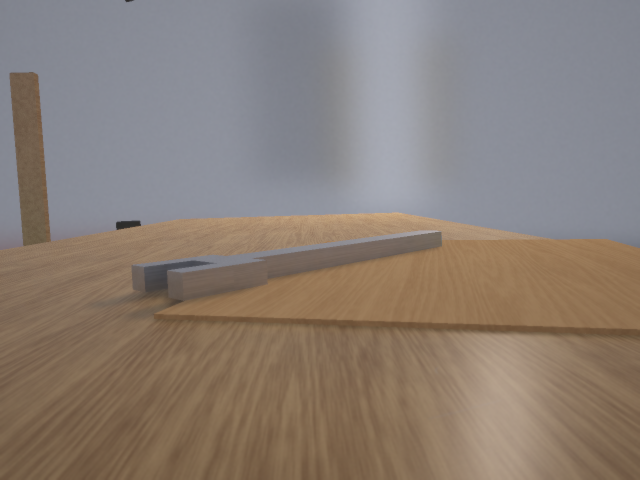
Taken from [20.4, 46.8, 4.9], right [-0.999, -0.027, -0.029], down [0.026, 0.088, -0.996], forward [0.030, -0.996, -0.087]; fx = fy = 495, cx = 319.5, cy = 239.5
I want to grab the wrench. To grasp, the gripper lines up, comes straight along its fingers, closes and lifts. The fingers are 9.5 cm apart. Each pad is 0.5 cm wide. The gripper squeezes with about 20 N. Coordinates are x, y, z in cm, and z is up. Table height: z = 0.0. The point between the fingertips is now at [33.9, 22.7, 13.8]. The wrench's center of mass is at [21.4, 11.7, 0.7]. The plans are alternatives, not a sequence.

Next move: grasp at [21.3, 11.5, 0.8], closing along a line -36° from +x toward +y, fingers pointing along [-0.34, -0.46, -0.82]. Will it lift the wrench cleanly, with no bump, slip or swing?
Yes.

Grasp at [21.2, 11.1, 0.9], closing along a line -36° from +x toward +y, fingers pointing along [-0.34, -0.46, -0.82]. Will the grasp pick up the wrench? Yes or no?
Yes
